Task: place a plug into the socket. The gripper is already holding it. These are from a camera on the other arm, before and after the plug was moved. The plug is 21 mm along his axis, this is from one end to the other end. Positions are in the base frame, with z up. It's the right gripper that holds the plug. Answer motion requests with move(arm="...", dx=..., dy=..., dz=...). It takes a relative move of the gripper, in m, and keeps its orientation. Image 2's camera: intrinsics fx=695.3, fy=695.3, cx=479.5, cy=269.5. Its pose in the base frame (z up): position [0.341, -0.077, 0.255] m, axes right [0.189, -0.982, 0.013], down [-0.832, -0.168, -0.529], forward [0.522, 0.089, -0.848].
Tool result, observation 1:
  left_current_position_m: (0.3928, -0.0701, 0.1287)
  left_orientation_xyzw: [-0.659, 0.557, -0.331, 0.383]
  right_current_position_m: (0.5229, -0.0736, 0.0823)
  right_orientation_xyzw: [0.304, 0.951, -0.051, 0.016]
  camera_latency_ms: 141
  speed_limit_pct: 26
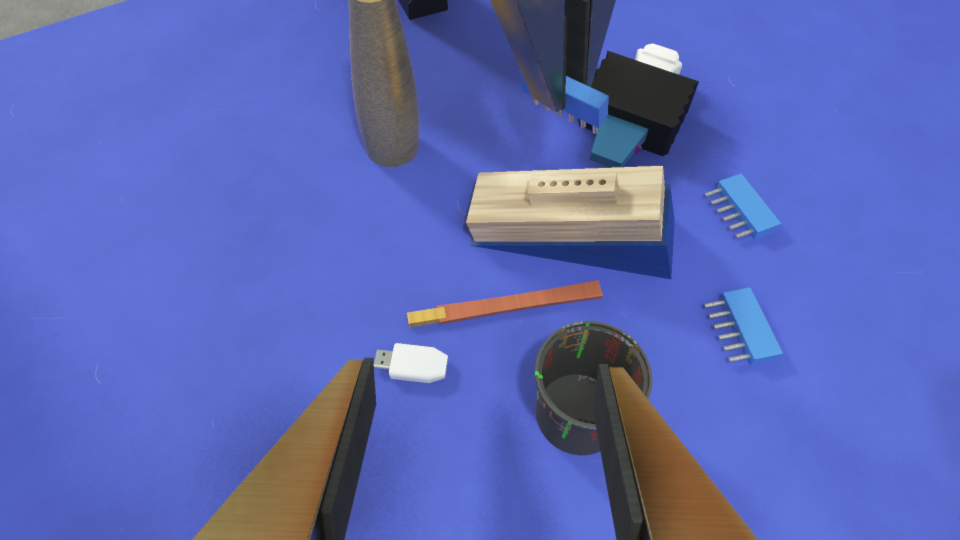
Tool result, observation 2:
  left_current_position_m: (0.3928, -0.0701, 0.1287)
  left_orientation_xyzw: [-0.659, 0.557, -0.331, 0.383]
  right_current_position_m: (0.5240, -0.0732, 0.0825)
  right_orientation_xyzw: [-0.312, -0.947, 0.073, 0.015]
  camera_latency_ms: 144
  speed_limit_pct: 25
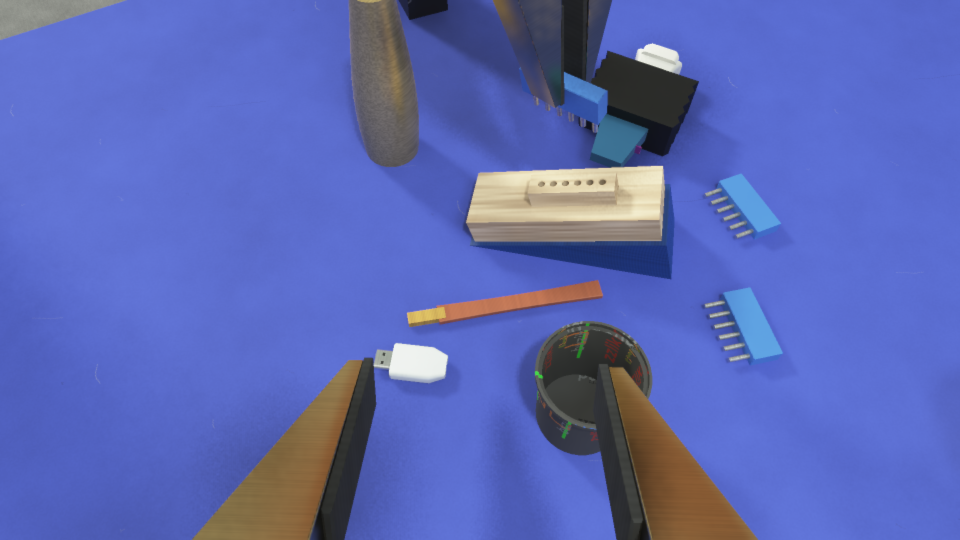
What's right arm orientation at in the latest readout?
[-0.312, -0.947, 0.073, 0.015]
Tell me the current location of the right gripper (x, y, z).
(0.5240, -0.0732, 0.0825)
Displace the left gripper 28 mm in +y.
move(arm="left", dx=0.0000, dy=0.0280, dz=0.0000)
